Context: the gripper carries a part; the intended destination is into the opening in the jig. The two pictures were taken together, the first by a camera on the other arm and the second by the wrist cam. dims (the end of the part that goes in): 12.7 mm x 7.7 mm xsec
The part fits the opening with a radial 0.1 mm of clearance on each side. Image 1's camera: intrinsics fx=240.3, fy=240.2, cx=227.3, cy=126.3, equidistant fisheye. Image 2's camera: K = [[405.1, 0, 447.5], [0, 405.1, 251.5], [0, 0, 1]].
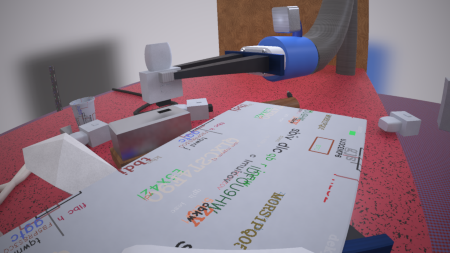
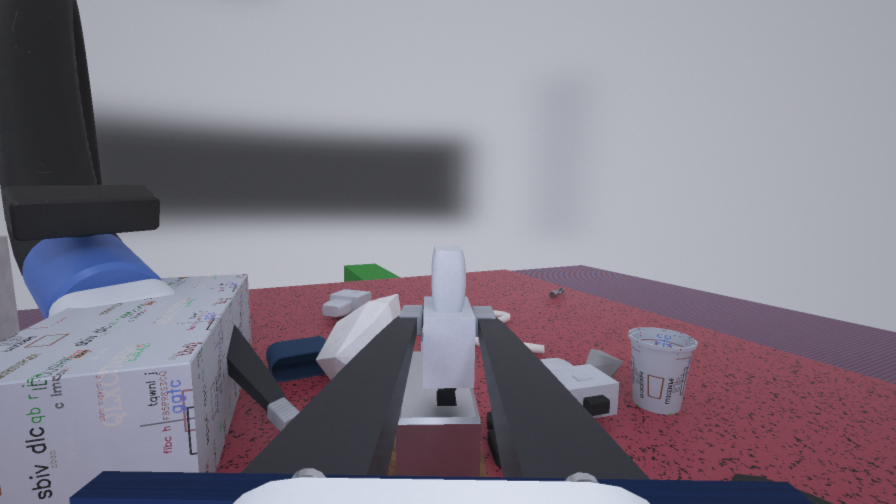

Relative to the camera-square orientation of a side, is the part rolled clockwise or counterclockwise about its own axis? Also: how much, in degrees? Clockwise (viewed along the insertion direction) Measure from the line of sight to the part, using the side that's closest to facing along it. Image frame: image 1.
Hard to tell from this view: somewhere between 1.0° clockwise and 34.0° counterclockwise. A closer look or another angle would help.
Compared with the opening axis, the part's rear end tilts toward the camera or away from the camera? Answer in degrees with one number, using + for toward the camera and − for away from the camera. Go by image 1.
+0.1
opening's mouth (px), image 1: [164, 110]
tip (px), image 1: [163, 104]
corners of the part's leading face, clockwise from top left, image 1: [156, 105], [167, 102], [170, 104], [159, 107]
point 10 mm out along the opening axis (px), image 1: [163, 100]
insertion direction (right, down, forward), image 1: [0.04, 0.93, 0.38]
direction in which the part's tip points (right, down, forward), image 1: [0.04, 0.92, 0.38]
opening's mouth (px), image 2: [446, 397]
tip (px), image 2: [446, 384]
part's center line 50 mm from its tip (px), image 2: [447, 264]
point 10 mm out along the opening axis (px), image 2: [446, 374]
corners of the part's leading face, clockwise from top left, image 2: [437, 378], [453, 378], [455, 391], [438, 391]
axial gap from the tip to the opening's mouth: 6 mm
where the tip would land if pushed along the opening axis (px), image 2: [446, 398]
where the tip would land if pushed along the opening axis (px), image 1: [164, 110]
